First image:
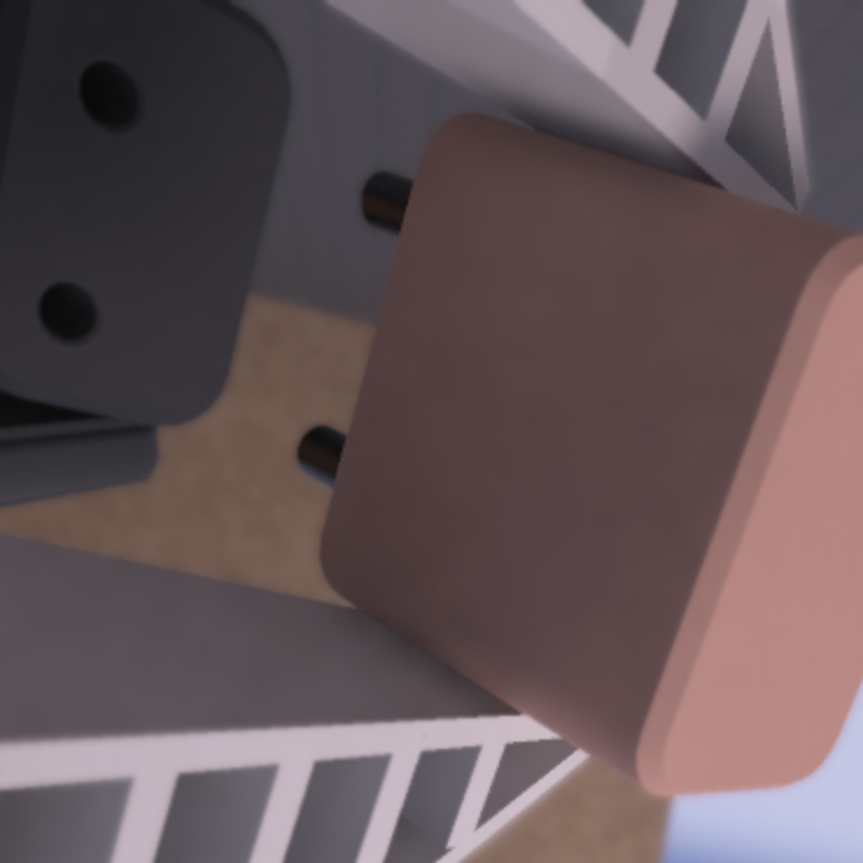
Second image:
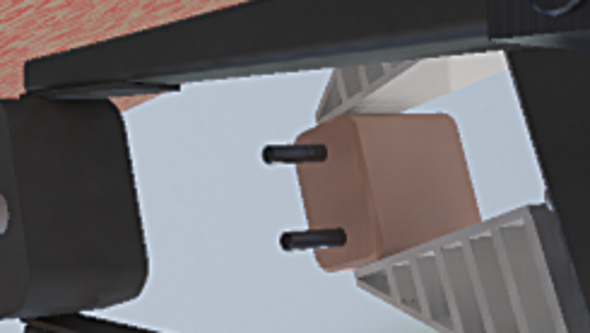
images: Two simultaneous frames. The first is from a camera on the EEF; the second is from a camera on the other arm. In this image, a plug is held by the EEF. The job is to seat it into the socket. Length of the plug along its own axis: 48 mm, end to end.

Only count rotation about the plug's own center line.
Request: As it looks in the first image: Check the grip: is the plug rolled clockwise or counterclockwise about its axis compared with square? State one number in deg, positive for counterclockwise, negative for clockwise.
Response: +2
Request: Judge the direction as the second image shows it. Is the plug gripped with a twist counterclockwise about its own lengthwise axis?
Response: No
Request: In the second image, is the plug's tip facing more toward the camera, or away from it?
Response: Toward
